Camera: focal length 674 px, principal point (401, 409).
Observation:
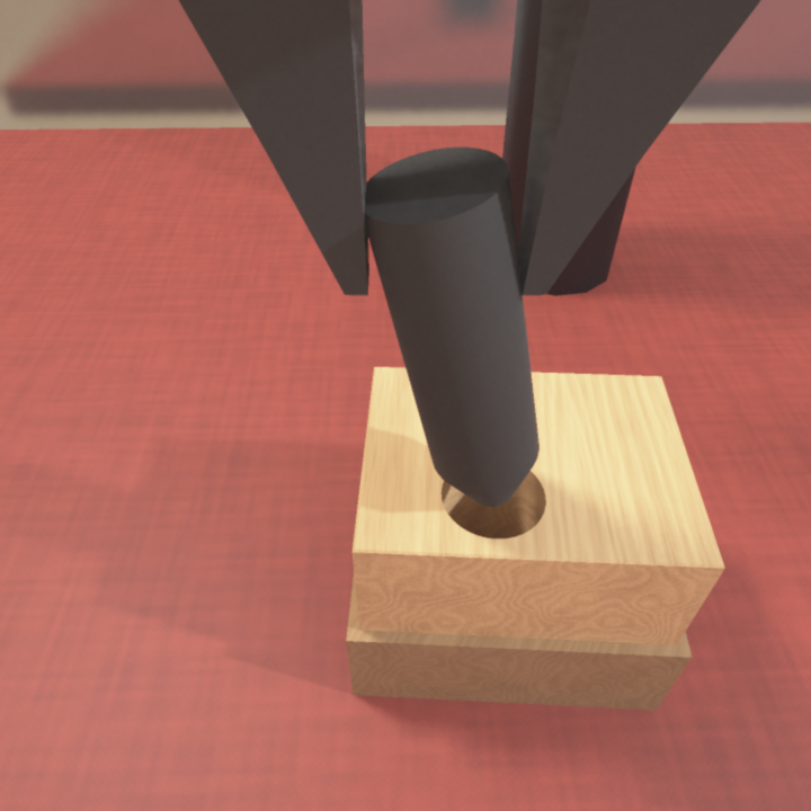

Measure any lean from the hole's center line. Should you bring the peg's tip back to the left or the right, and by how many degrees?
The left, 12°

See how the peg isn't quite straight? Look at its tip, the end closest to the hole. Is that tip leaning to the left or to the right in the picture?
Right

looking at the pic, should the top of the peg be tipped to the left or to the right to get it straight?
right
